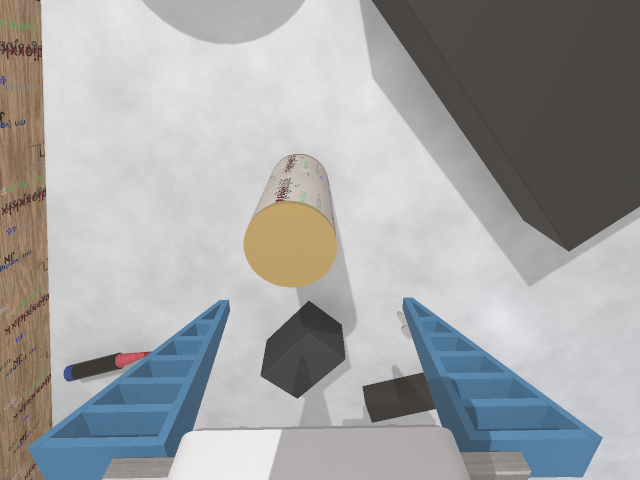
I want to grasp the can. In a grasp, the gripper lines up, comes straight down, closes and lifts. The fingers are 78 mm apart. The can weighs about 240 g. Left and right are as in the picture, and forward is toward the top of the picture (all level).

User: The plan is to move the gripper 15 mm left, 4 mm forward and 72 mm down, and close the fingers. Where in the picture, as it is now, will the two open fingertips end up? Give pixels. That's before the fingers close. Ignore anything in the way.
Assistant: [229, 231] and [353, 230]

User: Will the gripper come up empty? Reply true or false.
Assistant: false

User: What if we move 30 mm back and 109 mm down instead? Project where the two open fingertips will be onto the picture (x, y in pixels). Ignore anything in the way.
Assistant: [265, 252] and [366, 251]

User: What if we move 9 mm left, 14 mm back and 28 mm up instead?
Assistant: [193, 376] and [391, 373]

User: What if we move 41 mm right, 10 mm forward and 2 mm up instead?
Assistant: [322, 287] and [501, 285]

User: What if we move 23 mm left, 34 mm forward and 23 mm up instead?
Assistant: [136, 264] and [360, 261]

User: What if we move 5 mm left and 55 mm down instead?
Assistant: [241, 250] and [373, 248]

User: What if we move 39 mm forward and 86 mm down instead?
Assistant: [252, 170] and [377, 170]

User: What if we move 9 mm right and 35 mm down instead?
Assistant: [261, 266] and [405, 264]

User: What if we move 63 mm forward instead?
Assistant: [210, 164] and [419, 163]
